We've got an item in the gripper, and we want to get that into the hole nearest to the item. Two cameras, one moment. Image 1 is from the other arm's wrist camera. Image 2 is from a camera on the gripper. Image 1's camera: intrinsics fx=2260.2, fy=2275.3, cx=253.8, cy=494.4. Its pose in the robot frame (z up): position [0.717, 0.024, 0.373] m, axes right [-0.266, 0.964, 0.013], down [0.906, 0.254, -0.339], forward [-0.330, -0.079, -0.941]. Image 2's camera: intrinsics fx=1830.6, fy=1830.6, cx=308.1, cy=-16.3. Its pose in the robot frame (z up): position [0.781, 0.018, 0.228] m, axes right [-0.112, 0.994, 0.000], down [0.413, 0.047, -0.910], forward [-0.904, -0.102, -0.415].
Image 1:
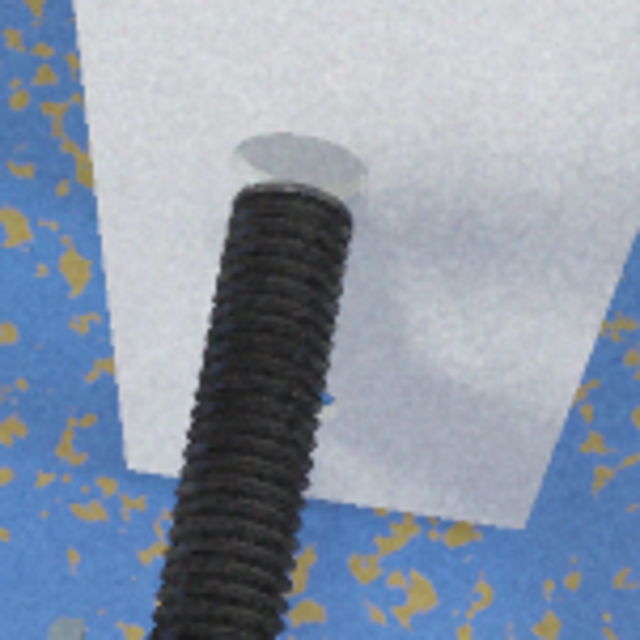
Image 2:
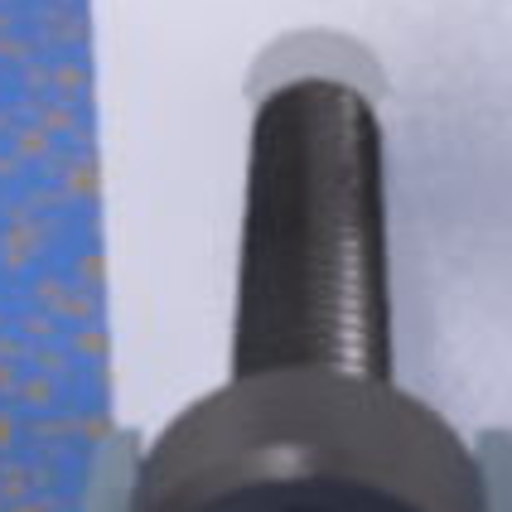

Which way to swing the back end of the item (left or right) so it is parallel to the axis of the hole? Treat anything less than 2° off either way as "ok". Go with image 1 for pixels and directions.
ok

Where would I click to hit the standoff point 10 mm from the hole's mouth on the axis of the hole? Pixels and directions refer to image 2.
[316, 131]

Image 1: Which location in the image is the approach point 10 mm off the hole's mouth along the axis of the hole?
[287, 241]

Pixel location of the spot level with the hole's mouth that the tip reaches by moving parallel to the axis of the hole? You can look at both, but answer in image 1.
[297, 182]

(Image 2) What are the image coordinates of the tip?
[315, 133]

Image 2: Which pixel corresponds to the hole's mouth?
[316, 90]

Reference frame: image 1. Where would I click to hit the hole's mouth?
[299, 168]

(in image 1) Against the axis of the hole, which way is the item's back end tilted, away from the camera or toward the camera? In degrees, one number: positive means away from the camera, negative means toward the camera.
0

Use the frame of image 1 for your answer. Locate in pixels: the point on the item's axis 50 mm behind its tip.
[224, 591]

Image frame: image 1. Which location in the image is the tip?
[293, 209]

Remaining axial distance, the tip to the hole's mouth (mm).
3.8 mm

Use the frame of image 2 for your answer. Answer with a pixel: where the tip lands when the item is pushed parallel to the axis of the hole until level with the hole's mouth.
[315, 118]

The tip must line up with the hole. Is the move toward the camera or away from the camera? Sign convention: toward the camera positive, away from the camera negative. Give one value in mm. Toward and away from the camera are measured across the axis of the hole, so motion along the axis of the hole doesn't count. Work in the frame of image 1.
3.7

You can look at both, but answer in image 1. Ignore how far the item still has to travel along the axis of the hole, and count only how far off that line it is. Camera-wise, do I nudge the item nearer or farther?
nearer

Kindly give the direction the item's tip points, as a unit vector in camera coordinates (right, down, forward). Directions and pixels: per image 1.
[0.17, -0.93, 0.33]
